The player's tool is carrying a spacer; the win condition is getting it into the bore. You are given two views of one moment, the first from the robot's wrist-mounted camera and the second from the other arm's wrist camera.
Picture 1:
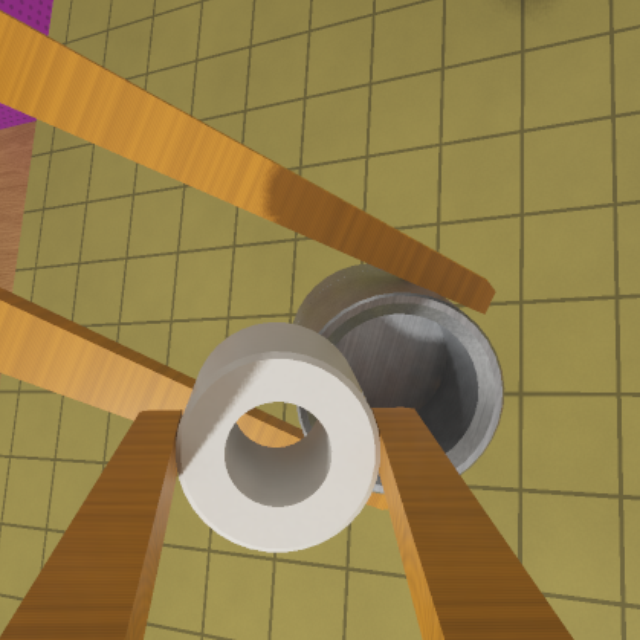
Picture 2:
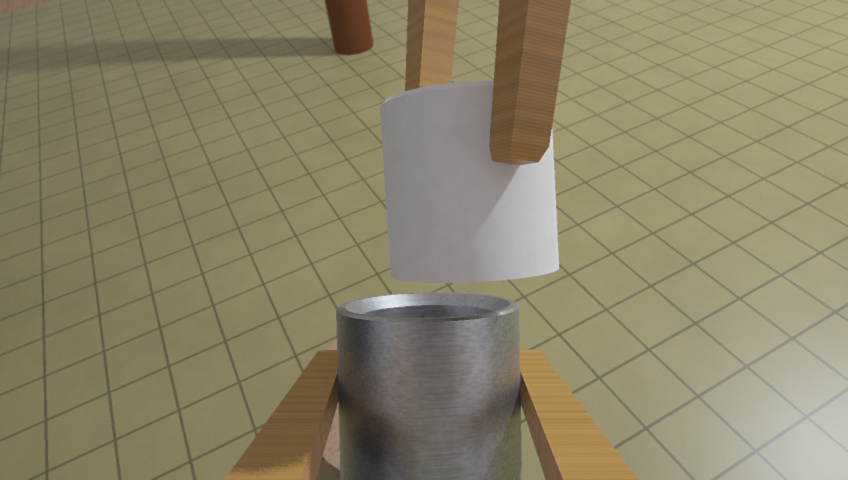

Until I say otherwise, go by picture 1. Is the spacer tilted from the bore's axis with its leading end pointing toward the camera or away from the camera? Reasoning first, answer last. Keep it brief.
If it were straight, the spacer would be seen about 16° from end-on
It's seen about 13° from end-on
Its back end leans 16 - 13 = 3° toward the camera, so its leading end points away from the camera
Final answer: Away
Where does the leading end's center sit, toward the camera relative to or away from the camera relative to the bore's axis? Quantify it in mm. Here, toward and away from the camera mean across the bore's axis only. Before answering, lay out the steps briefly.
Picture 1: leading end at [276, 404], bore at [400, 396]
Picture 2: leading end at [473, 271], bore at [427, 303]
Let g be the gap along the axis, d the offset away from picture 1's camera, and s the offset to the right in picture 1
s ≈ -17.4 mm
In picture 1 it looks -7.1 mm out along the axis: 0.3 g + 0.93 d + 0.21 s = -7.1
In picture 2 it looks 4.4 mm out along the axis: 0.99 g + 0.09 d + 0.11 s = 4.4
Solving: g = 6.9 mm, d = -5.9 mm
Final answer: Toward, 5.9 mm
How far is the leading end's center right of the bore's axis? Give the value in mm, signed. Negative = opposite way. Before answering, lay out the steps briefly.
Leading end at [276, 404], bore at [400, 396]
Gap along the axis ≈ 6.9 mm
Pushed straight in, it lands at [275, 391]
Its miss has a component of 118.4 px left
Scale that way ≈ 6.82 px/mm
Offset = 118.4 / 6.82 = 17.4 mm
Final answer: -17.4
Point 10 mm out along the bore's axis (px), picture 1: [411, 416]
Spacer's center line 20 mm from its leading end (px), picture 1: [277, 445]
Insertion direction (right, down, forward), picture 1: [-0.01, -0.13, 0.99]
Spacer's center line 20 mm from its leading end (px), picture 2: [465, 126]
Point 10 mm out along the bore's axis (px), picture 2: [426, 244]
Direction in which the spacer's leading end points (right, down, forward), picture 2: [0.06, 1.00, 0.05]
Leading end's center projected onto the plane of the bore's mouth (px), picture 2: [474, 320]
